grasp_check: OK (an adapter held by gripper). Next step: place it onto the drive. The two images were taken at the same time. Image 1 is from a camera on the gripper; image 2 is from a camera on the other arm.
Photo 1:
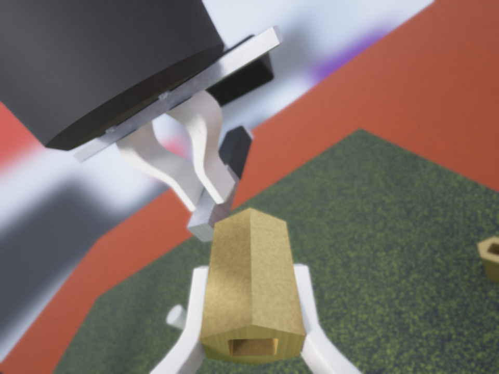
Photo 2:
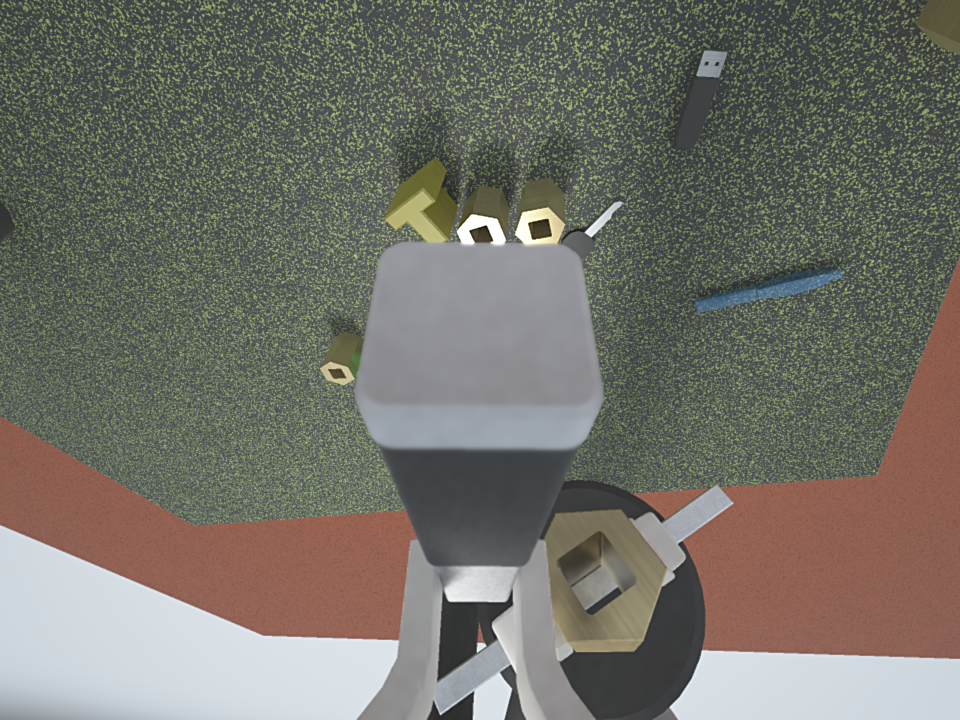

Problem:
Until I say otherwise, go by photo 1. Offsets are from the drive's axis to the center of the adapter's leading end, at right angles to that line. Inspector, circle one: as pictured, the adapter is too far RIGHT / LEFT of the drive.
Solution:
Right

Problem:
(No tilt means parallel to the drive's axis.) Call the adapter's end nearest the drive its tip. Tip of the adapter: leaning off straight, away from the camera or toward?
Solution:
Away

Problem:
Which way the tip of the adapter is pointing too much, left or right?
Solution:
It points too much to the left.

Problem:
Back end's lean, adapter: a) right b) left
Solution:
a

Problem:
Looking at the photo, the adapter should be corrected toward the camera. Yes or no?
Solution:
No

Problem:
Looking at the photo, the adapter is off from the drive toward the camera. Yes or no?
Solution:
Yes

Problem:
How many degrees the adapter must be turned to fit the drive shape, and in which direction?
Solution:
30.1° counterclockwise

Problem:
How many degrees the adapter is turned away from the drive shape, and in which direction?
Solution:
30.1° clockwise
